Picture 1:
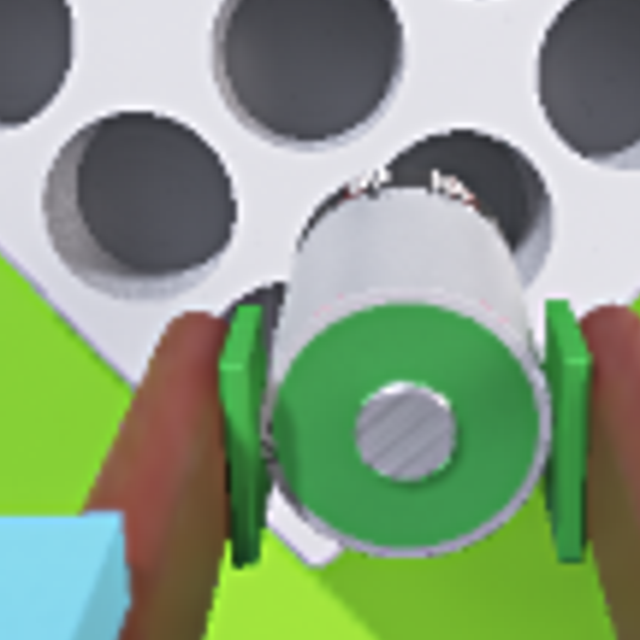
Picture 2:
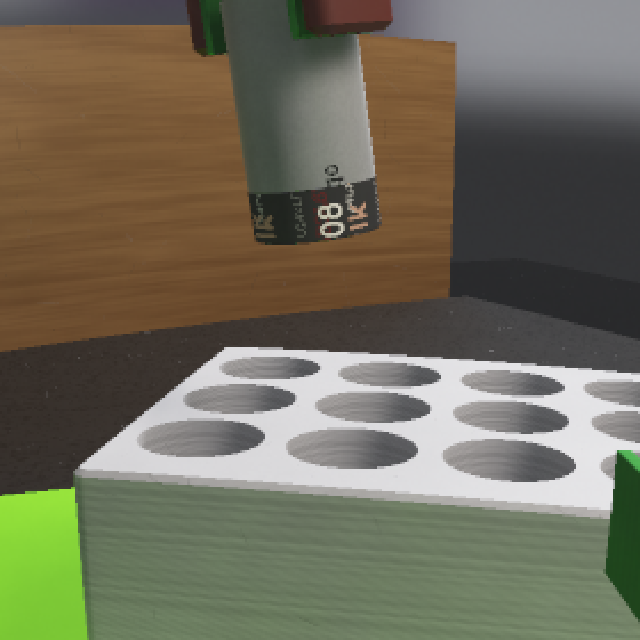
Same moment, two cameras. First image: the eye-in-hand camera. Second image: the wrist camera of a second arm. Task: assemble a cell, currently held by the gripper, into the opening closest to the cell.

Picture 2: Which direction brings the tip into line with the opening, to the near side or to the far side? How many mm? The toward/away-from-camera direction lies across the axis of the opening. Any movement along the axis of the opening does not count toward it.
7.5 mm to the near side
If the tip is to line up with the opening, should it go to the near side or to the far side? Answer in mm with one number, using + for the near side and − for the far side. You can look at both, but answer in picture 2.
7.5
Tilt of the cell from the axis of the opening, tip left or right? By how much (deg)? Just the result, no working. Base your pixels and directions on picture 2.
8° right
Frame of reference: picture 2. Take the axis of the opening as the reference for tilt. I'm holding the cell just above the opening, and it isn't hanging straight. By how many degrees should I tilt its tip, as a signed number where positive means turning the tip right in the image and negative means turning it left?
-8°
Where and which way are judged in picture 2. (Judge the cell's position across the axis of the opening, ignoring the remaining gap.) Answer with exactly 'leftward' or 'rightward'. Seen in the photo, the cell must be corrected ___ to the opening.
rightward
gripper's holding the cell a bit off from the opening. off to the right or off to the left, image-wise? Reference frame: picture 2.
to the left
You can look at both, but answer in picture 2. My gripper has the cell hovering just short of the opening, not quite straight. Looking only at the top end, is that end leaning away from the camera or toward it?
Toward the camera.
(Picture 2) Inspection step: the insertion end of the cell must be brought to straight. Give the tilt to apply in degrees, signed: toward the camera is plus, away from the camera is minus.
3°
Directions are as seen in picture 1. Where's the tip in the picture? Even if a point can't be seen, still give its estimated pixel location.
(403, 275)
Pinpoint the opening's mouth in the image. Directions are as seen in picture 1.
(460, 225)
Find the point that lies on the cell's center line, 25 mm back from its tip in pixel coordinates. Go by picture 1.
(404, 341)
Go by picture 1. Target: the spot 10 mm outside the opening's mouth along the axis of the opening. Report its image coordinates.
(466, 233)
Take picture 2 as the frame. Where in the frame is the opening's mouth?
(351, 447)
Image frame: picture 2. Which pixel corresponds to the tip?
(318, 232)
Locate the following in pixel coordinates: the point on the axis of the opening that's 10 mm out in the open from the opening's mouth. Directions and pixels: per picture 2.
(352, 401)
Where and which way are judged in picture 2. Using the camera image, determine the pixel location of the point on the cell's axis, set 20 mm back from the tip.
(305, 136)
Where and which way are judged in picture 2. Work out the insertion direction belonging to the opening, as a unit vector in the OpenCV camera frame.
[0.00, 0.92, 0.40]
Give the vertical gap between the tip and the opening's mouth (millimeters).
43.7
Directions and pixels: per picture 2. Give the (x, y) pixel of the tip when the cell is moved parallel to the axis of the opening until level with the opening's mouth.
(316, 436)
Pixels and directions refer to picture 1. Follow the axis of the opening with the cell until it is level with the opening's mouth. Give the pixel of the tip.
(387, 234)
